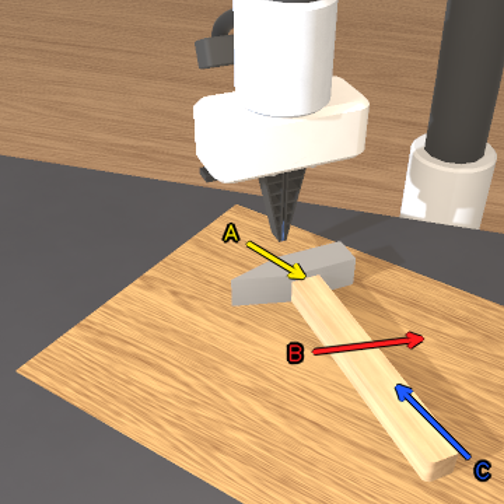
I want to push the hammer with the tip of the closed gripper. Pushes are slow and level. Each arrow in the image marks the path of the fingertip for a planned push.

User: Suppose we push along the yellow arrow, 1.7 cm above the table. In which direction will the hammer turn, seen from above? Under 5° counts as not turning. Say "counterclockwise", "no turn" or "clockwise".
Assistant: no turn
